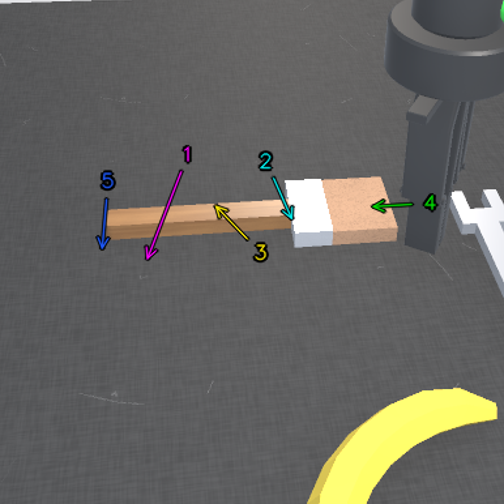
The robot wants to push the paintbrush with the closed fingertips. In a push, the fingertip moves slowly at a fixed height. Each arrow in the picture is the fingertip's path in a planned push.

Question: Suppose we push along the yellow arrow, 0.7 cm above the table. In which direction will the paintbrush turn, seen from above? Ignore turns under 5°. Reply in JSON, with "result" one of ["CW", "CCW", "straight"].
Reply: {"result": "CW"}
